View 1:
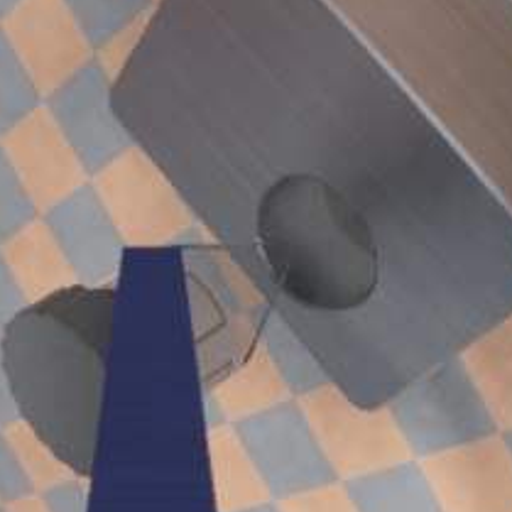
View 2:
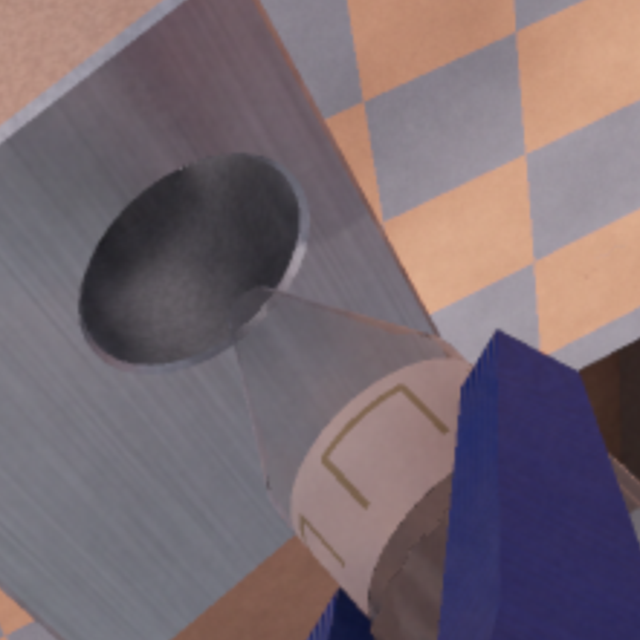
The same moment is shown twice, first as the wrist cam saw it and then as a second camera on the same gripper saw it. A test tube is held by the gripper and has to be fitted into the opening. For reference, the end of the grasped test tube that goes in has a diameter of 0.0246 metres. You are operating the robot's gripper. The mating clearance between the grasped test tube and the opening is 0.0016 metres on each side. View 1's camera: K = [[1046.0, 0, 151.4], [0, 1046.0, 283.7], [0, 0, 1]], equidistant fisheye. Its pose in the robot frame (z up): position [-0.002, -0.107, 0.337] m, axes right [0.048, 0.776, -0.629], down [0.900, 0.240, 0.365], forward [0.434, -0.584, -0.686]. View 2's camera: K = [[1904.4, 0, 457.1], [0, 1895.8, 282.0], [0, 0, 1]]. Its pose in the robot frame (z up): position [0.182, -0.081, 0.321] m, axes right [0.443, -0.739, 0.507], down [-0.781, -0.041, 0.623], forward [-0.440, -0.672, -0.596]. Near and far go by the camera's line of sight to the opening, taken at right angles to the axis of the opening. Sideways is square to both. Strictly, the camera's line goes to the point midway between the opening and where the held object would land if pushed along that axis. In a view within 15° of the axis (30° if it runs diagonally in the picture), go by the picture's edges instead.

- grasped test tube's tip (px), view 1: (277, 257)
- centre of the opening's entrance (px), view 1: (312, 246)
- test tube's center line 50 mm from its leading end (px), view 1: (85, 386)
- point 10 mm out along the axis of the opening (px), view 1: (281, 267)
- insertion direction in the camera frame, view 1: [0.68, -0.42, 0.60]
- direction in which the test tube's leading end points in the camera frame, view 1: [0.68, -0.42, 0.60]
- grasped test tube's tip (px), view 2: (252, 309)
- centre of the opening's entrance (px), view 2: (198, 267)
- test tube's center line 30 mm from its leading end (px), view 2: (412, 478)
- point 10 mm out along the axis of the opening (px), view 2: (246, 318)
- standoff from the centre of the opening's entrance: 8 mm
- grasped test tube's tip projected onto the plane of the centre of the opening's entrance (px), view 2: (214, 270)
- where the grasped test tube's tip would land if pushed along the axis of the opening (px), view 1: (302, 240)
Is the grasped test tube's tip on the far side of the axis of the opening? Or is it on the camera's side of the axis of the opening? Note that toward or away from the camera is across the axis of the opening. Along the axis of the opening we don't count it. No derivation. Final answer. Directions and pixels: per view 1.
far side
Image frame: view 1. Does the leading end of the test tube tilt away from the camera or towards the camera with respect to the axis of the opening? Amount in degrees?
0°
